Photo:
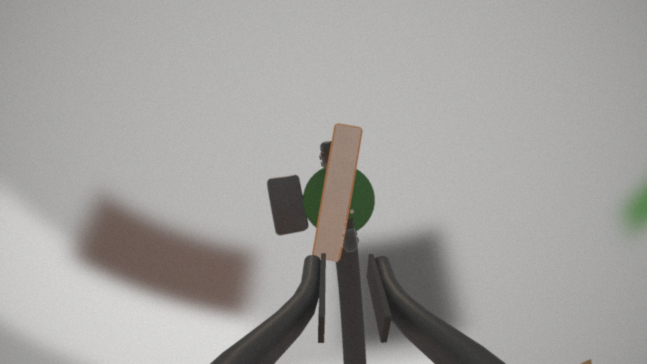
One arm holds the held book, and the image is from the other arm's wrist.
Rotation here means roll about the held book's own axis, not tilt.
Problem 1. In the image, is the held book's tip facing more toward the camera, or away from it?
toward
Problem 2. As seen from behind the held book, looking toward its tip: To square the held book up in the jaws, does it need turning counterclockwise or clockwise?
clockwise
